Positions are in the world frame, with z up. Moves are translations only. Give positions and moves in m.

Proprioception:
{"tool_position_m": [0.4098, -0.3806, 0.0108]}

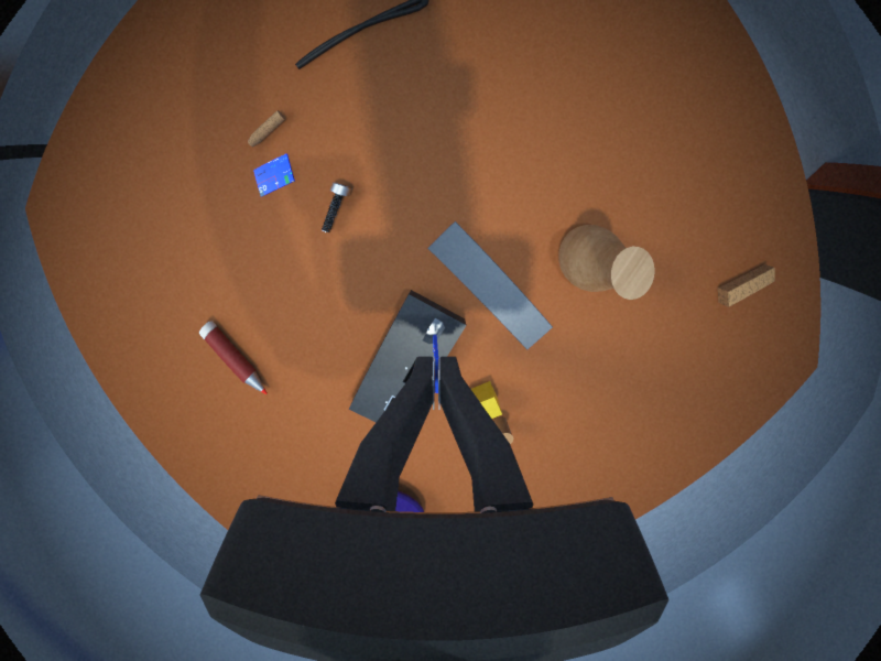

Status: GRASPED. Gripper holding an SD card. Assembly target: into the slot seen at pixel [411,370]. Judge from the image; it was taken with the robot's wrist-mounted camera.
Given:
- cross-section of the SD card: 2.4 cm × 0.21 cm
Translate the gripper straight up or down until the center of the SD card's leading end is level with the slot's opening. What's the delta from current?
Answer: [0.0000, 0.0000, -0.0273]
